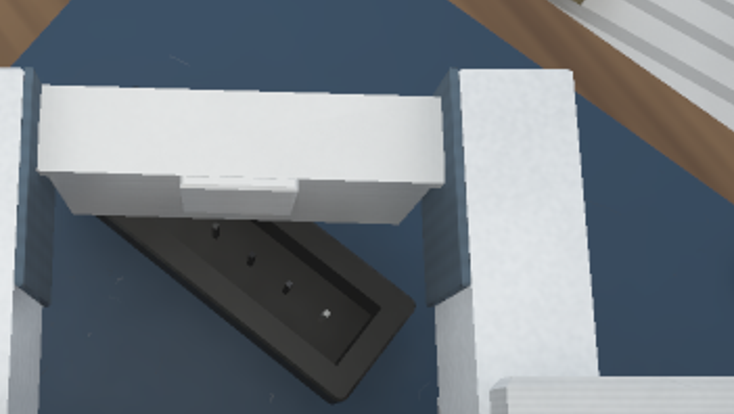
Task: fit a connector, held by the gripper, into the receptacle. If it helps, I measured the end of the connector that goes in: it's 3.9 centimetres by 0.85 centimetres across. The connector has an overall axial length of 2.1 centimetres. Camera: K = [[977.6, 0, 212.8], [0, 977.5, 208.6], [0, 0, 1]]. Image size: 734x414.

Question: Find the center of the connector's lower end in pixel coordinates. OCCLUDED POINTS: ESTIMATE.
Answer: (236, 185)
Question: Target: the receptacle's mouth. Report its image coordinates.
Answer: (234, 237)
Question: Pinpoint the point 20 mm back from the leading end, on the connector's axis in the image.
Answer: (240, 136)
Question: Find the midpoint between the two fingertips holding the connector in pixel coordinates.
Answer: (239, 94)
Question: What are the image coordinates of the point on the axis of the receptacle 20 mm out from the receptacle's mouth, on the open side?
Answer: (237, 201)
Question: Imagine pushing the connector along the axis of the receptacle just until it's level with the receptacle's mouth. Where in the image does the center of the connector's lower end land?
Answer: (235, 199)
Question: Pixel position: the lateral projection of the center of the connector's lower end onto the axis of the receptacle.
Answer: (235, 226)
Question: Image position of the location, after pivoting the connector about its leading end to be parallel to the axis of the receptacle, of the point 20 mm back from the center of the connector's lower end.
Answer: (240, 136)
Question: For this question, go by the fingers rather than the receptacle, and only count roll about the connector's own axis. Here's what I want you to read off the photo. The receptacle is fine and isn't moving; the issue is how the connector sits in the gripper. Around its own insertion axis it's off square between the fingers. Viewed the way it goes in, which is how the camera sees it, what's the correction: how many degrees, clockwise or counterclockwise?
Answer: 1.8 degrees counterclockwise
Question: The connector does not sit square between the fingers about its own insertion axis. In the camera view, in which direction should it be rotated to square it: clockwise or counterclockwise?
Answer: Counterclockwise
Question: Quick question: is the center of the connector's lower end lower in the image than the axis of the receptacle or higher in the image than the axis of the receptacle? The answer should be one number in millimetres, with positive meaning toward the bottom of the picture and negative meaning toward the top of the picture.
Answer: -5.1
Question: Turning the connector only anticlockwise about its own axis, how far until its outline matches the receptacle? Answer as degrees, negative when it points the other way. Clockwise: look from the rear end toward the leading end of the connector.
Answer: -37.0
